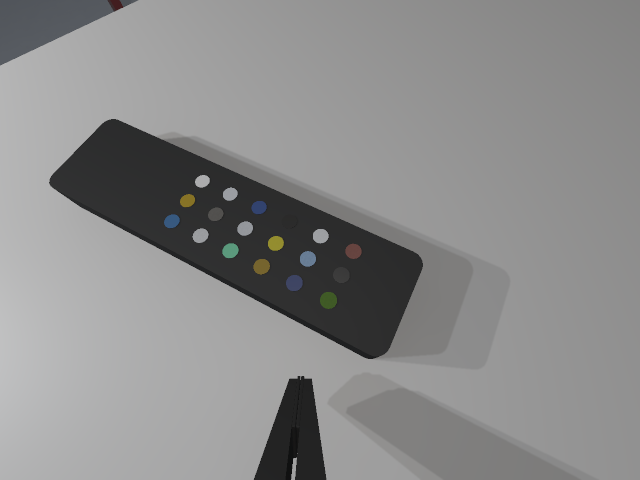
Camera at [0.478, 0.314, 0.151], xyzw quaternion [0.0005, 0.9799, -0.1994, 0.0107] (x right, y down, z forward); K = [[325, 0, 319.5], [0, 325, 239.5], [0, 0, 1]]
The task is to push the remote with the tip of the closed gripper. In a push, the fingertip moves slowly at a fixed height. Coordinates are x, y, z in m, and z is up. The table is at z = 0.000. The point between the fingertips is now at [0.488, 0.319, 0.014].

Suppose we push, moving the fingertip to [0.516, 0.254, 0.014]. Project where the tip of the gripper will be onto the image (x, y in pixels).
[246, 236]

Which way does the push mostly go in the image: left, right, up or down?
up

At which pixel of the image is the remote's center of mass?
[228, 226]

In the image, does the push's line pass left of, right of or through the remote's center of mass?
Right of it

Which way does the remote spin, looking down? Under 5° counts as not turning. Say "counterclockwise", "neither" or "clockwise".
counterclockwise
